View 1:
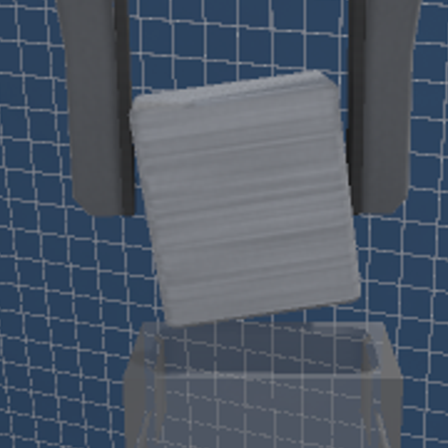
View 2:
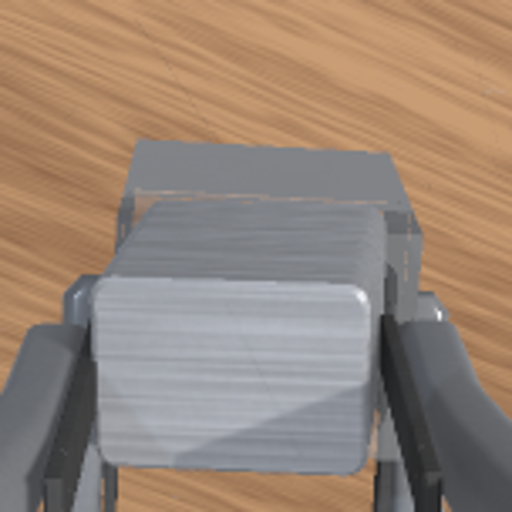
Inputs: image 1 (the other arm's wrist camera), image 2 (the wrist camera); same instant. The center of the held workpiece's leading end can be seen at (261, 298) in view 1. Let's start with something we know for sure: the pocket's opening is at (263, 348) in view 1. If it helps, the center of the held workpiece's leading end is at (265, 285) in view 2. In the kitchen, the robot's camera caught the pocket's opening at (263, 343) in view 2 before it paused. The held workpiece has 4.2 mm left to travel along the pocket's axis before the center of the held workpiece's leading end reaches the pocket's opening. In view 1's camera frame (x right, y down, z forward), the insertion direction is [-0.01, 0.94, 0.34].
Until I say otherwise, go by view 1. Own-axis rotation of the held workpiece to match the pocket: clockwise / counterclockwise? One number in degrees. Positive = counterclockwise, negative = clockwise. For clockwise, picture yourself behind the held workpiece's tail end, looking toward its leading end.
-4

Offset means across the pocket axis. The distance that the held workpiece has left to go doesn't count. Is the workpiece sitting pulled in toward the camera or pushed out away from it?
Pushed out away from the camera, 7.4 mm.

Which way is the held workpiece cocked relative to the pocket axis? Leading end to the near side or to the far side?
Far side

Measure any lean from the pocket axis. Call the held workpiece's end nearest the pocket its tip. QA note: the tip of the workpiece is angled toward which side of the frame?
Right

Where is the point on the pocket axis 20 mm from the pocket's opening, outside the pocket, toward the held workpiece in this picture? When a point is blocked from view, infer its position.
(263, 176)

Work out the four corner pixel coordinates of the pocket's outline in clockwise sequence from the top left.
(164, 327), (362, 328), (374, 371), (151, 370)

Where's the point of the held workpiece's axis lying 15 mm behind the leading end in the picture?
(243, 175)

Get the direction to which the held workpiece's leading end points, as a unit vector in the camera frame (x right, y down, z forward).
[0.12, 0.92, 0.37]

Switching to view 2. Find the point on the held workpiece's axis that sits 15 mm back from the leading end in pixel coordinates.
(244, 338)

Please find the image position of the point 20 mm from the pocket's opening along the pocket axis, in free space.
(267, 417)

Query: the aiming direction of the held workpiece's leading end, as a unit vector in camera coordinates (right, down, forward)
[0.08, -0.27, 0.96]

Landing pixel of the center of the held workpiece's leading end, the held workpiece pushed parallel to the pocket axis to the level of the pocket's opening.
(264, 272)

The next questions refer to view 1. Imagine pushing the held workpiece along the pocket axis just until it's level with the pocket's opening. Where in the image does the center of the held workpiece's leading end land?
(261, 331)

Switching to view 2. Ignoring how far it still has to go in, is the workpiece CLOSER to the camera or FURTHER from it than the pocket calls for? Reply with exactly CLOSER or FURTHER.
CLOSER

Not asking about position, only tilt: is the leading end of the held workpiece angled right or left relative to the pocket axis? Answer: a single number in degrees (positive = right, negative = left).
8

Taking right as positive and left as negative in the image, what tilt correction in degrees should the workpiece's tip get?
-8°
